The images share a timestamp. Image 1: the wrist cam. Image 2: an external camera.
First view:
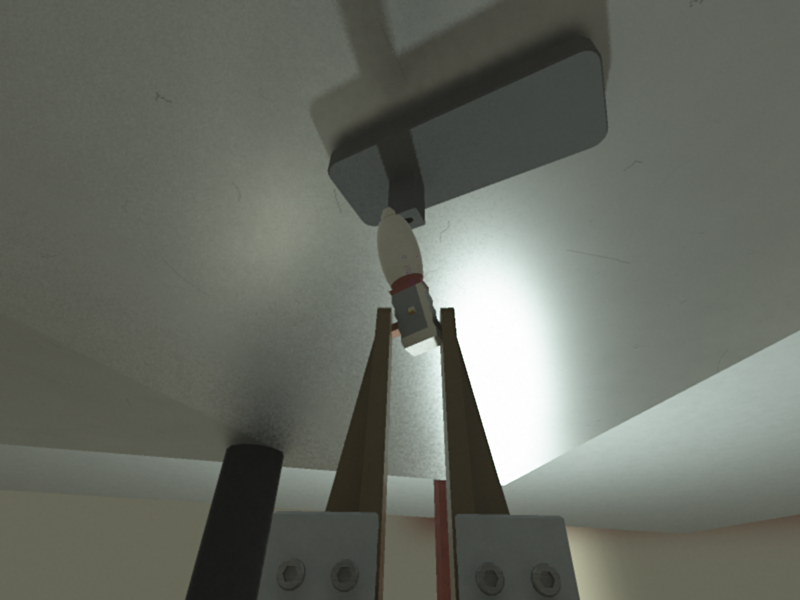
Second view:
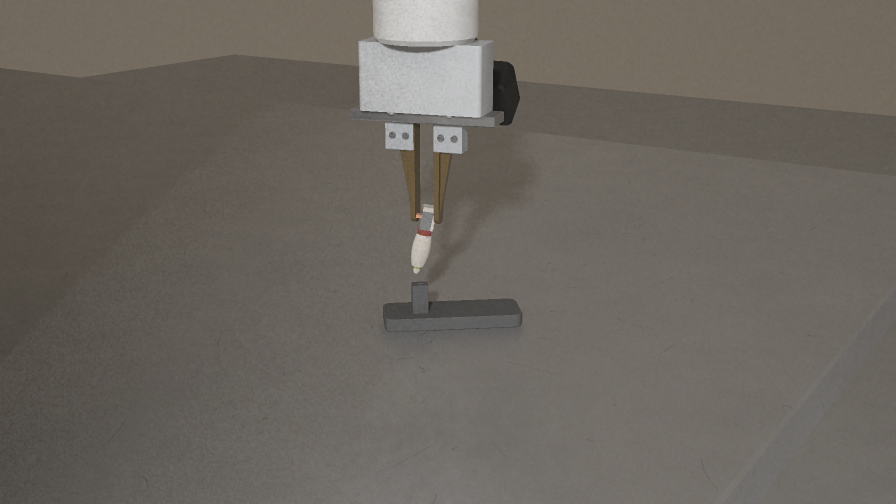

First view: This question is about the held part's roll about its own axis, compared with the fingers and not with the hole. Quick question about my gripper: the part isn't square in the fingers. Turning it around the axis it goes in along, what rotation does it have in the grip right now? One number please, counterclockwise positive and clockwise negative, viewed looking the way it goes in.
24°
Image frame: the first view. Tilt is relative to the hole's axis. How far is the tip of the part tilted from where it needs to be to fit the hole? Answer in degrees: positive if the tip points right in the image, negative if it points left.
-13°
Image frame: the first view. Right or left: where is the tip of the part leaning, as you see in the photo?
left
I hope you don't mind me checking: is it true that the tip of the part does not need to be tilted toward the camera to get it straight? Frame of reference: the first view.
Yes
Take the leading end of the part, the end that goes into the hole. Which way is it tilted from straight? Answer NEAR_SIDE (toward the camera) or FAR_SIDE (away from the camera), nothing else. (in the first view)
NEAR_SIDE
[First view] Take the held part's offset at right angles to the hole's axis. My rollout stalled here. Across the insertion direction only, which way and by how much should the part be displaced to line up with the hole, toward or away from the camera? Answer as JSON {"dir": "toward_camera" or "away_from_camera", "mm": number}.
{"dir": "away_from_camera", "mm": 7.4}
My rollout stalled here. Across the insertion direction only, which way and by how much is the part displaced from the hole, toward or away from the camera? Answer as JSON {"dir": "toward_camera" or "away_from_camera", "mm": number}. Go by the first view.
{"dir": "toward_camera", "mm": 7.4}
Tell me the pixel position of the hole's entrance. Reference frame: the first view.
[406, 221]
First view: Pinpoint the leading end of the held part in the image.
[386, 209]
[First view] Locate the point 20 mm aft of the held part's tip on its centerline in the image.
[401, 263]
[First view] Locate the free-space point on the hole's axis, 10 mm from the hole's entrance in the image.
[405, 245]
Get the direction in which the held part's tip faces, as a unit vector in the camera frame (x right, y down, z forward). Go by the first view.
[-0.21, -0.81, 0.55]
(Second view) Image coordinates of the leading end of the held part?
[415, 273]
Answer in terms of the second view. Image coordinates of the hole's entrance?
[419, 283]
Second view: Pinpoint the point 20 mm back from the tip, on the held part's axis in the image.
[422, 243]
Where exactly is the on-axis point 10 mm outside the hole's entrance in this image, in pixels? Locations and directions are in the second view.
[419, 267]
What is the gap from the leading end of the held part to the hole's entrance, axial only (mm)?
3.6 mm
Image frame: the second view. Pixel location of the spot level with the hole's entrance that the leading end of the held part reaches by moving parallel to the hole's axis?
[415, 278]
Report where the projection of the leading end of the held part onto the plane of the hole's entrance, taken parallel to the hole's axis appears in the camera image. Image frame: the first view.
[387, 201]
